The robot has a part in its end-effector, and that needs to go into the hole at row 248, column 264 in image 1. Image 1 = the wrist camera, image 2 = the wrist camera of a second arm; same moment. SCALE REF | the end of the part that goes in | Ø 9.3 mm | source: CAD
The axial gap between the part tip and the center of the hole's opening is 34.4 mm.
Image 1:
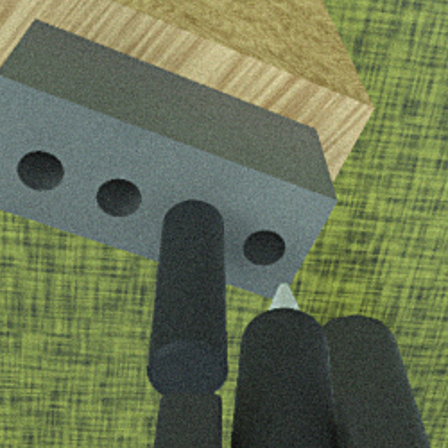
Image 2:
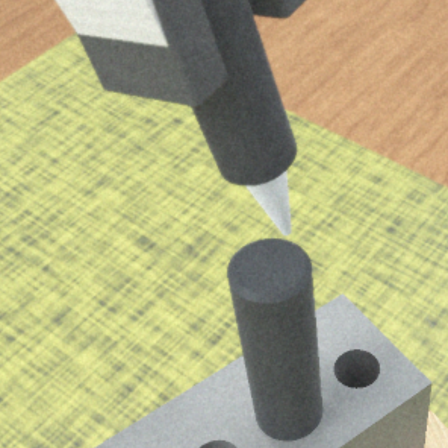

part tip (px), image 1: (284, 287)
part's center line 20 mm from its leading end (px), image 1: (284, 349)
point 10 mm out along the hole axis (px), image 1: (267, 274)
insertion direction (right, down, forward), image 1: [-0.07, -0.41, 0.91]
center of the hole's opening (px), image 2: (357, 368)
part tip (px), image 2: (286, 231)
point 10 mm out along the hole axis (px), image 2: (356, 341)
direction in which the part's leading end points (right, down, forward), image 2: [0.20, 0.59, 0.78]
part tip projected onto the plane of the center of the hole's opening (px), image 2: (298, 338)
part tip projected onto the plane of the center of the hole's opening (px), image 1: (270, 191)
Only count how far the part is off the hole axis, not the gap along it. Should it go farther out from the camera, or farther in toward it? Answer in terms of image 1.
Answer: Farther out from the camera, 15 mm.
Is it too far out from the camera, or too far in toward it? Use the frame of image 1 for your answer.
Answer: Too far in toward the camera, 15 mm.
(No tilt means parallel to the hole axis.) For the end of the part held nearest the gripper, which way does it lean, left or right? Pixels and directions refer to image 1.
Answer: left
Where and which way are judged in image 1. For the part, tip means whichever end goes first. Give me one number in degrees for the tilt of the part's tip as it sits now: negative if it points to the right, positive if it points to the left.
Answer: -4.1°
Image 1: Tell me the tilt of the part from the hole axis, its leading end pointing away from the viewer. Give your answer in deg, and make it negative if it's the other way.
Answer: 10.1
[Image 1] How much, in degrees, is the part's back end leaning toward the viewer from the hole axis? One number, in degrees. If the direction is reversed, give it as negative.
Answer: 10.1
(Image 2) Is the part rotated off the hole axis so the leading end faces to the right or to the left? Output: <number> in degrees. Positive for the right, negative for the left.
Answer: 10.9
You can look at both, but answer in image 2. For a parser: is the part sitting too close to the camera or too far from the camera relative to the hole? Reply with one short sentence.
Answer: It is too far from the camera.
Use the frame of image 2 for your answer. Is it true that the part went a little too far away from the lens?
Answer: Yes
